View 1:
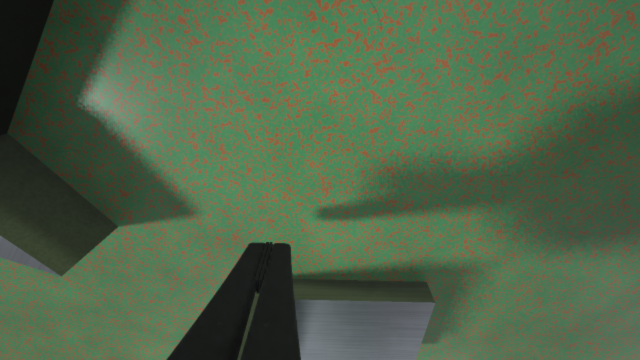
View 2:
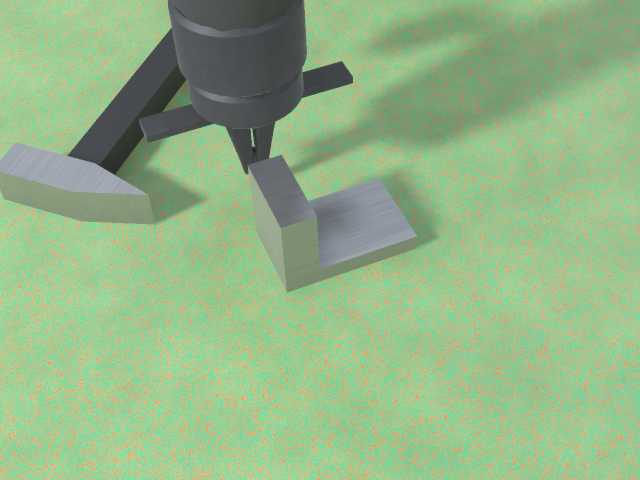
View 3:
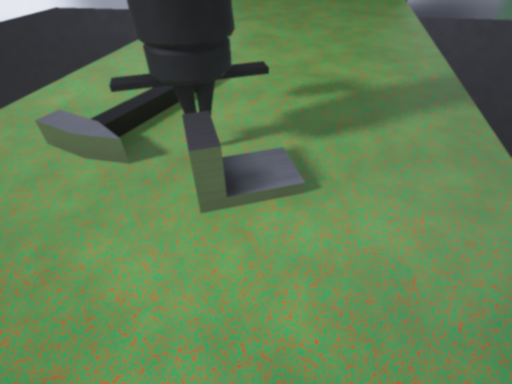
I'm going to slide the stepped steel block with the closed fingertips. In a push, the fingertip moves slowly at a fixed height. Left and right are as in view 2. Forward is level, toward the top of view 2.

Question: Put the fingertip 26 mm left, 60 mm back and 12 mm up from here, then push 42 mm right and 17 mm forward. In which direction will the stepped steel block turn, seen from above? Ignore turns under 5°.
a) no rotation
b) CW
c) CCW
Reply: b
